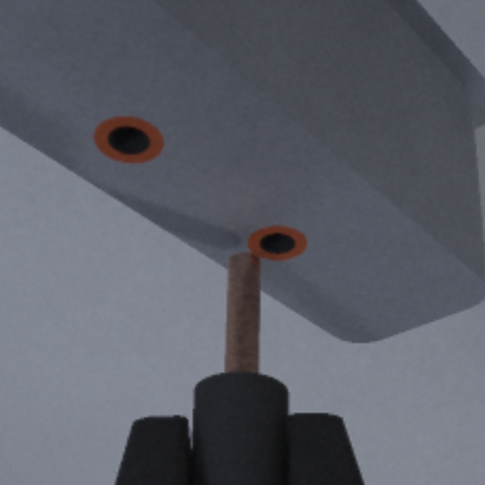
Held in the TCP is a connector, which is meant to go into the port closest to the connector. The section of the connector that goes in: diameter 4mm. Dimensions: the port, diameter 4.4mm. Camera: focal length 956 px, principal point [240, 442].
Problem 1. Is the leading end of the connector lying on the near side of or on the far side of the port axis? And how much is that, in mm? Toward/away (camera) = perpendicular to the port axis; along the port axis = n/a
0.9 mm to the far side
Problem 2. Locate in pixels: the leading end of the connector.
[244, 258]
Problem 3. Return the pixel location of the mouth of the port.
[277, 243]
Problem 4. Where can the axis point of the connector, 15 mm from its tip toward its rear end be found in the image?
[241, 369]
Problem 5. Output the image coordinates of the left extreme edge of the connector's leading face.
[233, 257]
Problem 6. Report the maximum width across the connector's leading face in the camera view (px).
23
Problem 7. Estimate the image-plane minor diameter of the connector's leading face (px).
13
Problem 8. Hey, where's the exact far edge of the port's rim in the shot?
[276, 253]
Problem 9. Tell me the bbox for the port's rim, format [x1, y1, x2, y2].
[259, 232, 295, 253]
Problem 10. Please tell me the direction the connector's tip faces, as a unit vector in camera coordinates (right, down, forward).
[0.02, -0.92, 0.38]
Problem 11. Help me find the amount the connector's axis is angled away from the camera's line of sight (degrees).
57
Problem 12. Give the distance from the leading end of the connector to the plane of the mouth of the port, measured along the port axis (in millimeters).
1.6
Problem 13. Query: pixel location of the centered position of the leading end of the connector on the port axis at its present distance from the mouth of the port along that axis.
[277, 254]
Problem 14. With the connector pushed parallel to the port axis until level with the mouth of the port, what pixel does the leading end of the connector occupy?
[245, 247]
